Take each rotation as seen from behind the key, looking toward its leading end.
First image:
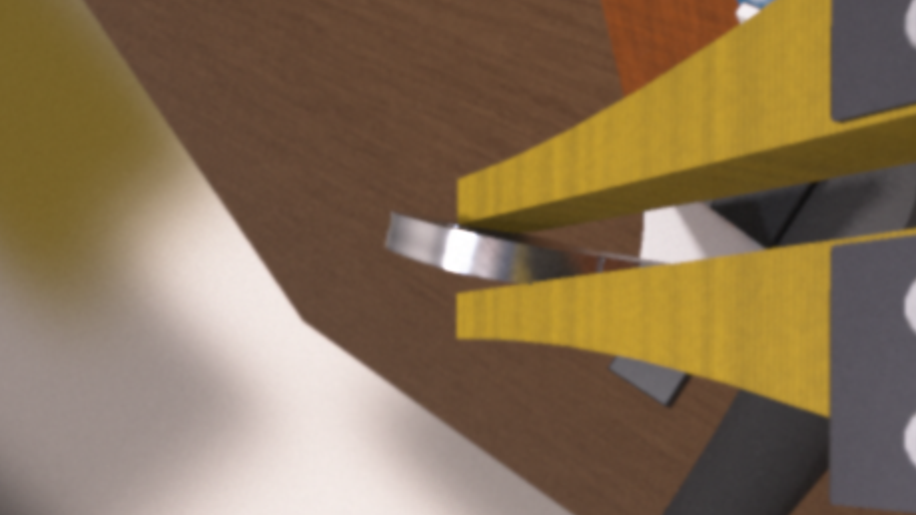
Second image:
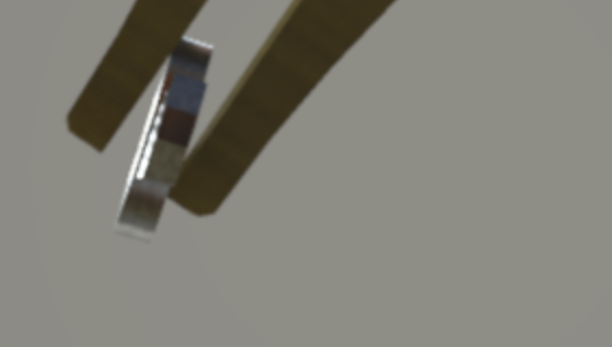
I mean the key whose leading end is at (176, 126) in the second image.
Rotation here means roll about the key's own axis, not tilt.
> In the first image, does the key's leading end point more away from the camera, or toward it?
Away
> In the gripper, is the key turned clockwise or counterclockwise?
Clockwise
